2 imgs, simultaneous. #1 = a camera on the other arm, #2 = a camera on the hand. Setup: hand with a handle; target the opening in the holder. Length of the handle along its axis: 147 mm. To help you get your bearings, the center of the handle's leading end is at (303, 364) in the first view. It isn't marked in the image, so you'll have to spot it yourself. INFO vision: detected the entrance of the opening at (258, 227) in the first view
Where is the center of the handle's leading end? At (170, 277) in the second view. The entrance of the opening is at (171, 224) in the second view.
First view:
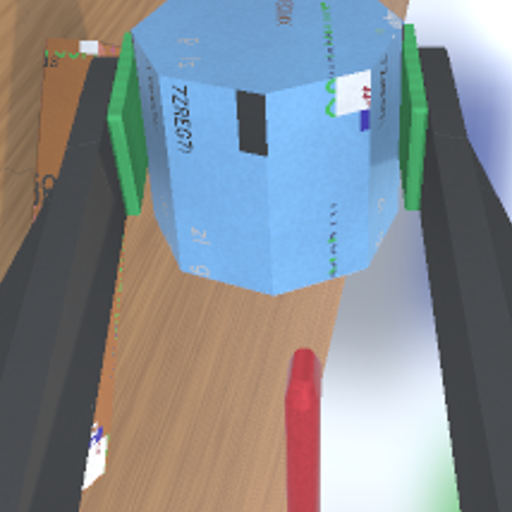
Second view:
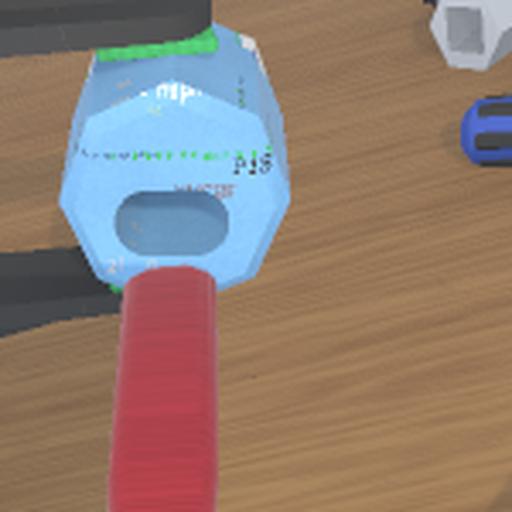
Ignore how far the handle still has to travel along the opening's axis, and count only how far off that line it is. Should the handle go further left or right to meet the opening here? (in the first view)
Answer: left
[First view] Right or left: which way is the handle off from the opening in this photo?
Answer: It's off to the right.
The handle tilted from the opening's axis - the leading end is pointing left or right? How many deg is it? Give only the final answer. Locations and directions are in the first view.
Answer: Right, 1°
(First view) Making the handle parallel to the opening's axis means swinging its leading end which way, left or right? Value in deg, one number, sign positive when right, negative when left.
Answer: -1
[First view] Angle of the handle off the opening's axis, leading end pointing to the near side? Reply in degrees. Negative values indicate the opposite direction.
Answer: 0
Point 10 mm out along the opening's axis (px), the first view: (260, 273)
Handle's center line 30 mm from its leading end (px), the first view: (303, 473)
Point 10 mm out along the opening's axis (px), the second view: (170, 251)
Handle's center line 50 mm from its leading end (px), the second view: (163, 473)
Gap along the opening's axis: 0.0320 m
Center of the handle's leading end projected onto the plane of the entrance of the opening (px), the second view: (173, 185)
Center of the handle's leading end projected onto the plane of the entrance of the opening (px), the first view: (298, 225)
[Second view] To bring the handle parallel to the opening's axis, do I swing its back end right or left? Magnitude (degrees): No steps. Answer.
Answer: 0°
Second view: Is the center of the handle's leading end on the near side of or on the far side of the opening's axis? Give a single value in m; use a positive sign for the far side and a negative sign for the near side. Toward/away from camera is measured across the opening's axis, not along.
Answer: -0.0068
